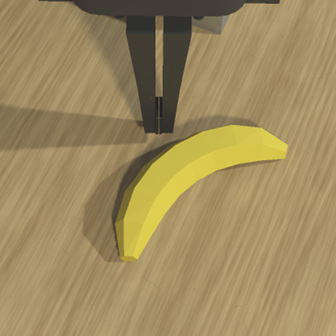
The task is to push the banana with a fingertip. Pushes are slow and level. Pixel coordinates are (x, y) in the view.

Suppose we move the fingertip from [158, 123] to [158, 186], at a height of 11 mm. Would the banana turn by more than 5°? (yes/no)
yes
